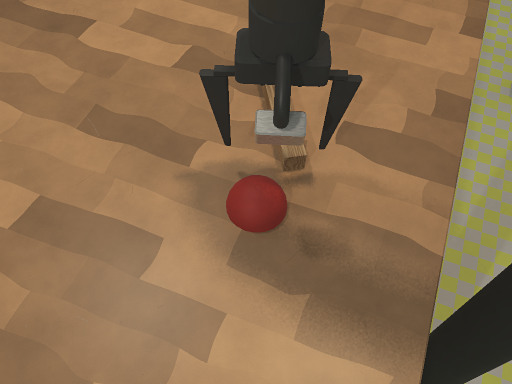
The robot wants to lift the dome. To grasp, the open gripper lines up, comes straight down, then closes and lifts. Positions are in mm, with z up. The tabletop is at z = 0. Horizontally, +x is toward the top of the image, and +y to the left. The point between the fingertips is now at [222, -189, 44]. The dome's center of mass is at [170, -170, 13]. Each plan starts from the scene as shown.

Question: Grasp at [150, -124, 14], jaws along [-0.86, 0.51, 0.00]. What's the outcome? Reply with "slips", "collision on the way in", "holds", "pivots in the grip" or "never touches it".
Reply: collision on the way in

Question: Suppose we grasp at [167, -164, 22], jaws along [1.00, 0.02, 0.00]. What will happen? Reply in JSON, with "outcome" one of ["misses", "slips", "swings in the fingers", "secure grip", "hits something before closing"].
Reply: {"outcome": "slips"}

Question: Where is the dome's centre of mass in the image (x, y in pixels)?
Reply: [256, 199]

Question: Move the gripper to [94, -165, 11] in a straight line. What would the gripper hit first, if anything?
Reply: Nothing
